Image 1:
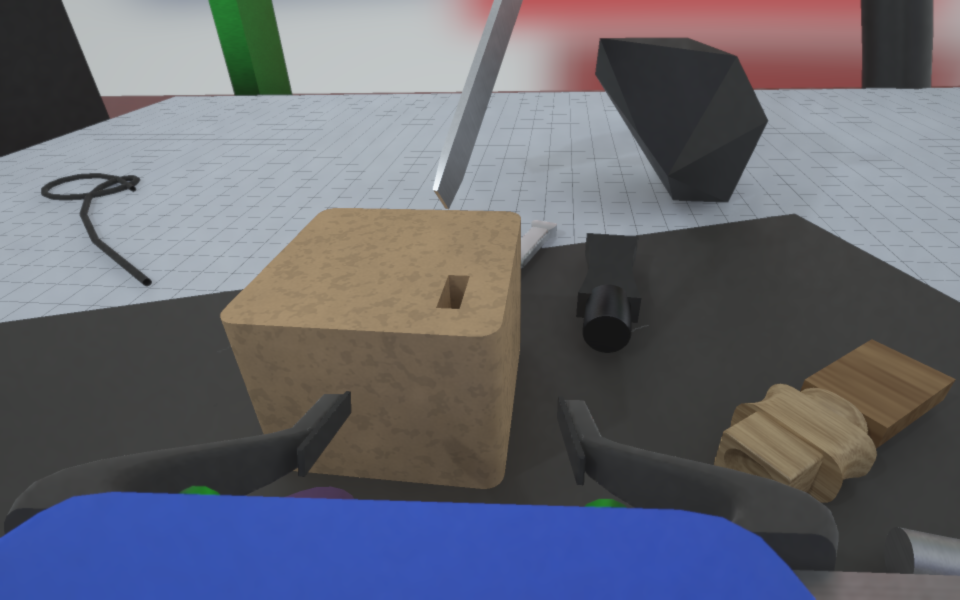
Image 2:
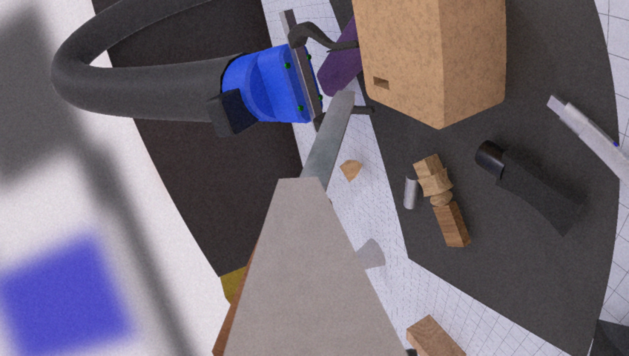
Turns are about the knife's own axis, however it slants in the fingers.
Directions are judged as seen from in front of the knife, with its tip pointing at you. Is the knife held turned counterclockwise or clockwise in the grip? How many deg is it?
Clockwise, 5°
